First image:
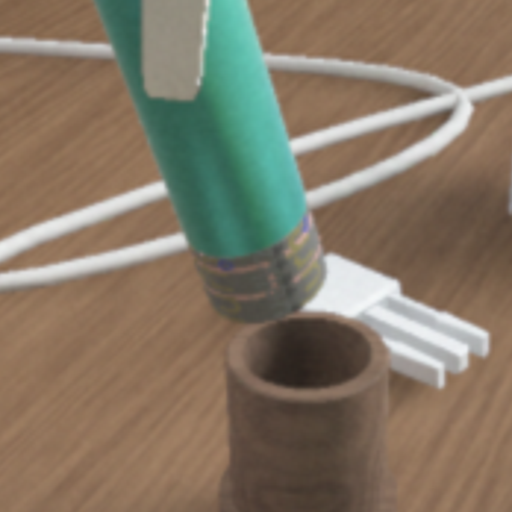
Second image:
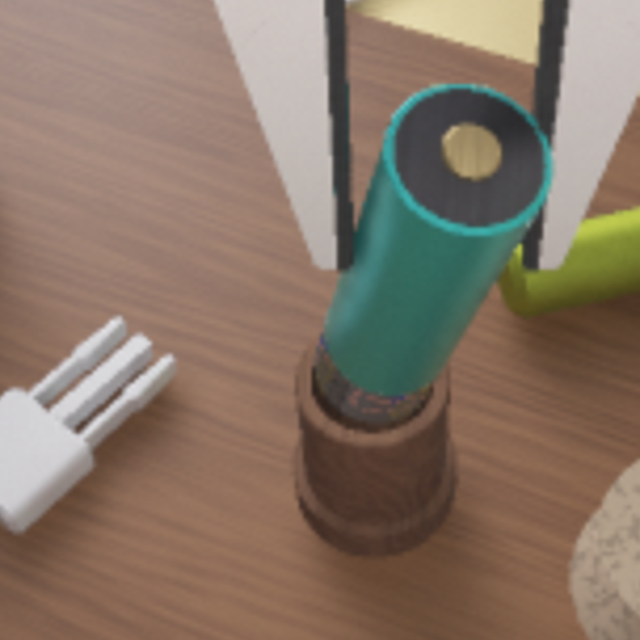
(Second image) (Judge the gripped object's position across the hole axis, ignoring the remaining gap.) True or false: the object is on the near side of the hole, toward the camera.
True
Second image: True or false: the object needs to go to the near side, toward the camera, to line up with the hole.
False
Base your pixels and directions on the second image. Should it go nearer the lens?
No
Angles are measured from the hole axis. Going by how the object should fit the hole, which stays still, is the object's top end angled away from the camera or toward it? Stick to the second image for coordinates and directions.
The top end is angled 14 degrees toward the camera.
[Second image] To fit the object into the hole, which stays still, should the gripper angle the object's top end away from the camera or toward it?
Angle the top end 14 degrees away from the camera.
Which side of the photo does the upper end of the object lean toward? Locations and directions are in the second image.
The right.
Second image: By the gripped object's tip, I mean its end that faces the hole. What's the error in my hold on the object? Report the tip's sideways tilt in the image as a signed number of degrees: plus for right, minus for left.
-9°
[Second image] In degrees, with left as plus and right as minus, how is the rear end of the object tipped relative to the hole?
-9°
